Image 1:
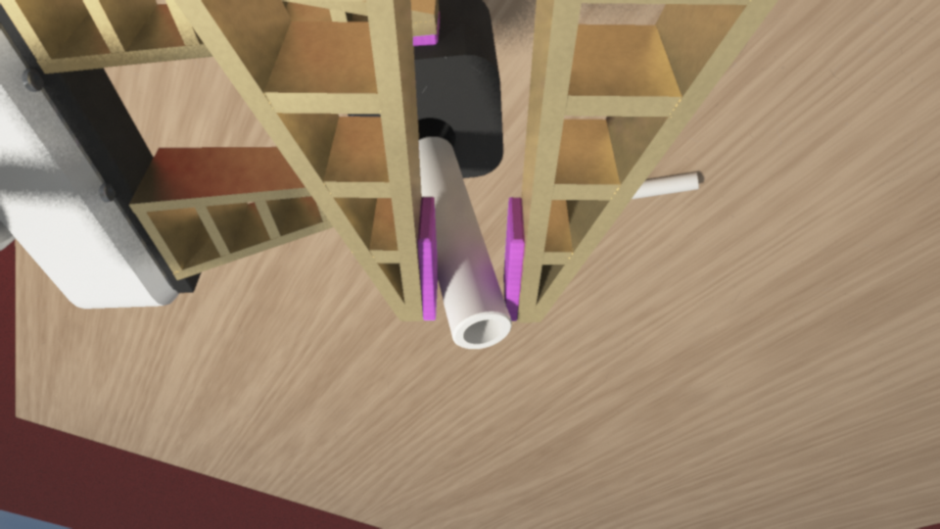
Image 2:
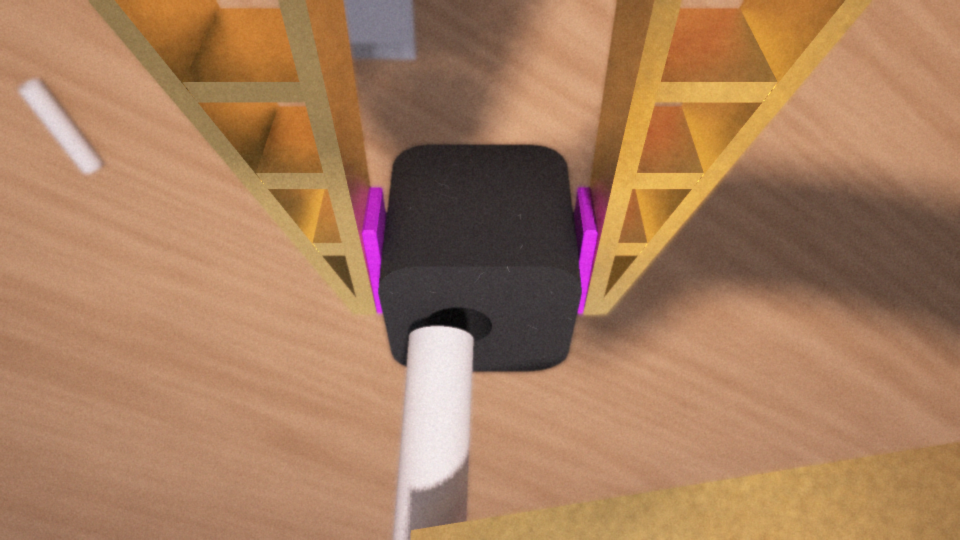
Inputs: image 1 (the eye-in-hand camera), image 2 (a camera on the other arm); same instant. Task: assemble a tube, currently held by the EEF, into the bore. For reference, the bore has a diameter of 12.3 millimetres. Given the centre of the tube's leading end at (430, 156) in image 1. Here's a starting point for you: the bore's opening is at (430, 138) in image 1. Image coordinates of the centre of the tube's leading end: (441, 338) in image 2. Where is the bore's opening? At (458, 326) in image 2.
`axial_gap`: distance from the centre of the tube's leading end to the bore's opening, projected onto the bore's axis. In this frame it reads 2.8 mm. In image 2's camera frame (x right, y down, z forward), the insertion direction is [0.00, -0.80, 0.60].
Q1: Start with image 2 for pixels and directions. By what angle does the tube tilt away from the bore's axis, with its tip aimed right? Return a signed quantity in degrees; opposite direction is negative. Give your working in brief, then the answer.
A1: Tip at (441, 338)
30 mm back along its center line: (430, 516)
If it were straight, that would be at (434, 509)
The difference has a component of 3.8 px left
At about 6.47 px/mm, that's 3.8 / 6.47 = 0.6 mm
Its back end leans asin(0.6 / 30) = 1° that way, so its tip points right
Answer: 1
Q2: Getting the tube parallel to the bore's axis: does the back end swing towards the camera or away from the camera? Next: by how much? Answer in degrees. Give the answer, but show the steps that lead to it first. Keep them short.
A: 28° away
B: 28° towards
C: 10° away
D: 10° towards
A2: If it were straight, the tube would be seen about 59° from end-on
It's seen about 69° from end-on
Its back end leans 69 - 59 = 10° away from the camera, so its tip points towards the camera
Answer: D
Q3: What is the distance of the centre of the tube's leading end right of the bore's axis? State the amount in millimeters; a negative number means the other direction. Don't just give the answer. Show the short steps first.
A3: Tip at (441, 338), bore at (458, 326)
Gap along the axis ≈ 2.8 mm
Pushed straight in, it lands at (441, 325)
Its miss has a component of 16.5 px left
Scale that way ≈ 5.52 px/mm
Offset = 16.5 / 5.52 = 3.0 mm
Answer: -3.0
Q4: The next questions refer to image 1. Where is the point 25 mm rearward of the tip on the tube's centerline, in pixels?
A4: (452, 230)
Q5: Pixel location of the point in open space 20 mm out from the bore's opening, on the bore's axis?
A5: (431, 195)
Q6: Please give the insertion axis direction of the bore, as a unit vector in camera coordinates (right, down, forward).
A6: [-0.05, -0.75, 0.66]
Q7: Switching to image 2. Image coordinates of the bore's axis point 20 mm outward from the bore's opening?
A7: (456, 430)
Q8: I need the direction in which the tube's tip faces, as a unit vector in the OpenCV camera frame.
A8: [0.03, -0.89, 0.45]
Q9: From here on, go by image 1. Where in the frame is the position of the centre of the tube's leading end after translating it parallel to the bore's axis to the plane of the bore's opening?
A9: (430, 149)
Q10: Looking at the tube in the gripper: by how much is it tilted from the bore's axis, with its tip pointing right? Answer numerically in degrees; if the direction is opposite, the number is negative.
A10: -10
